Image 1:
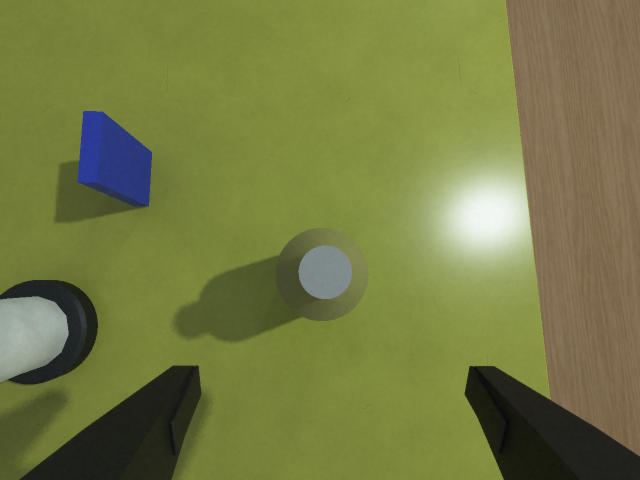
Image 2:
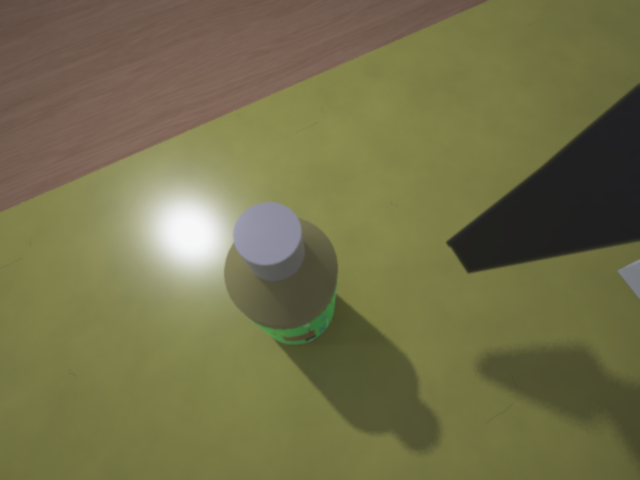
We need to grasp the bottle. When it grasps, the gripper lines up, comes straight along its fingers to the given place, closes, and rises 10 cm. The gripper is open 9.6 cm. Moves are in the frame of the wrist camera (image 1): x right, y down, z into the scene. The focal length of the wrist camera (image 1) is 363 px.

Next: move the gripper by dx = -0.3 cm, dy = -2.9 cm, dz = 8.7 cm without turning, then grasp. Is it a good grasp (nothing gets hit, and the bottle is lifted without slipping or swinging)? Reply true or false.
true

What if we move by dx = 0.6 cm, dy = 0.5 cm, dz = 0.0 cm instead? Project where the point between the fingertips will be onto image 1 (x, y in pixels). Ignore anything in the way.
(352, 393)

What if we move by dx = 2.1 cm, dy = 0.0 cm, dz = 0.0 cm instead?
(393, 379)

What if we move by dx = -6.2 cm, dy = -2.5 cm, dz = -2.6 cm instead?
(122, 328)

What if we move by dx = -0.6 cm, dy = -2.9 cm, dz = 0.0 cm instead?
(318, 298)

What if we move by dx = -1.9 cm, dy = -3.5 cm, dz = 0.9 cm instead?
(284, 278)

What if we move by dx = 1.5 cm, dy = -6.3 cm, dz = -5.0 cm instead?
(411, 181)

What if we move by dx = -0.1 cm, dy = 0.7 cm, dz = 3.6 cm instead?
(328, 365)
